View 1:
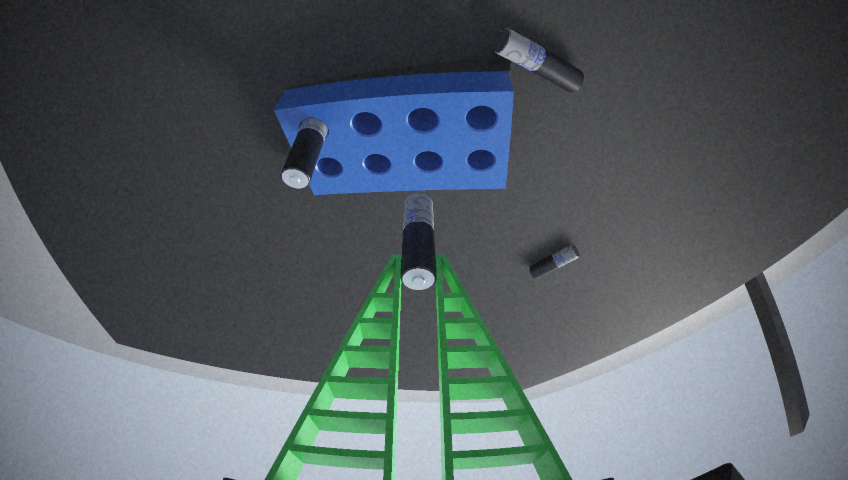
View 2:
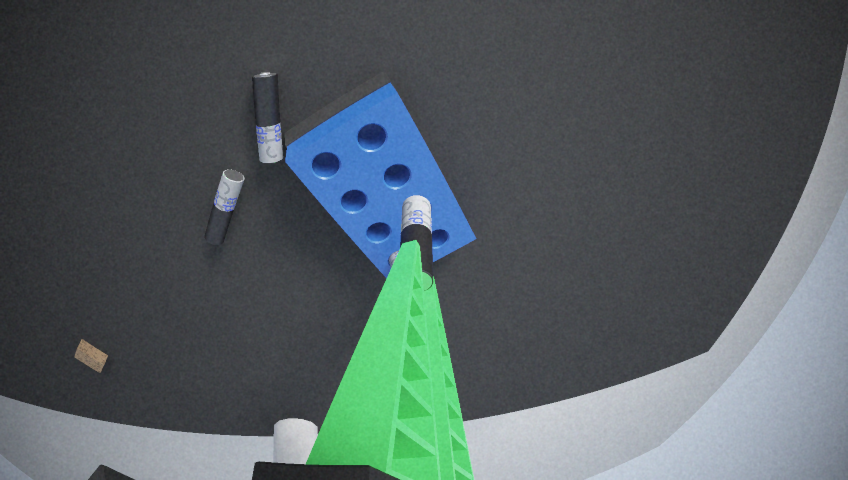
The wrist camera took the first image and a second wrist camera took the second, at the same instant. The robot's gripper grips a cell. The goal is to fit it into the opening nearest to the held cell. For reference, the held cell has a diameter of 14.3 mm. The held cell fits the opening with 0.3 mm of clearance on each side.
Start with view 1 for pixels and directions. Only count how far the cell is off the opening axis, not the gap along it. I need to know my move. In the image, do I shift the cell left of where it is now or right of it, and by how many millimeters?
Right of it, 4 mm
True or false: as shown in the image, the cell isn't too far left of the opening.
False
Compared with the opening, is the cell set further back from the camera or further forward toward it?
Further back
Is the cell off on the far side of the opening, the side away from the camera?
Yes
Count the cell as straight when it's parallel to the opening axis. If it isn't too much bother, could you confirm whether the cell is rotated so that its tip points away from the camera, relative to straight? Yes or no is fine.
Yes
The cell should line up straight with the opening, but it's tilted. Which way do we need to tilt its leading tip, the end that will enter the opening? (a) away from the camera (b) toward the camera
b
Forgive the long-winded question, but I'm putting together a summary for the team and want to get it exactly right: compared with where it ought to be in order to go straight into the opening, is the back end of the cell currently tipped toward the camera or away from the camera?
Toward
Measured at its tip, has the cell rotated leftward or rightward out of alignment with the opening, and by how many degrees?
Leftward, 2.8°
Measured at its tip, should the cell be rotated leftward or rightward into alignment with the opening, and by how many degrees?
Rightward, 2.8°
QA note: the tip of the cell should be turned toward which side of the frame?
Right
